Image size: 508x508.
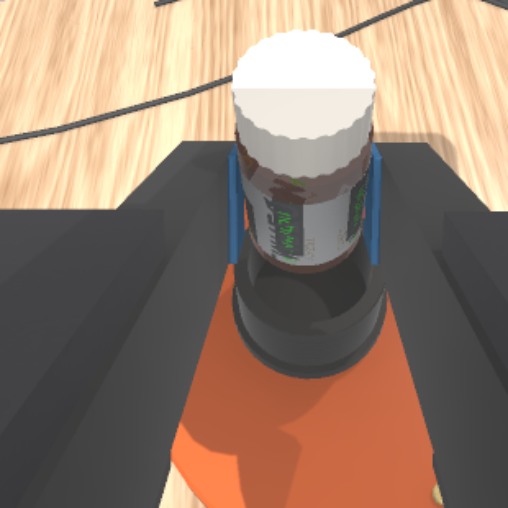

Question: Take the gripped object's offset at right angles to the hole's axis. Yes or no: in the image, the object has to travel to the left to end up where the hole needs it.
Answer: No
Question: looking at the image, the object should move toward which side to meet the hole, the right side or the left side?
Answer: the right side
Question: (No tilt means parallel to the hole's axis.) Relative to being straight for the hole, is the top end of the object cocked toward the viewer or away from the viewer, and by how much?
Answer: Toward the viewer, 2°
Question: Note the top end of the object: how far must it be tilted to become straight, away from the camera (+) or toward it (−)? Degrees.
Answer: 2°
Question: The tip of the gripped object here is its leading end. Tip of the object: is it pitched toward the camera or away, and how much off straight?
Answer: Away, 2°
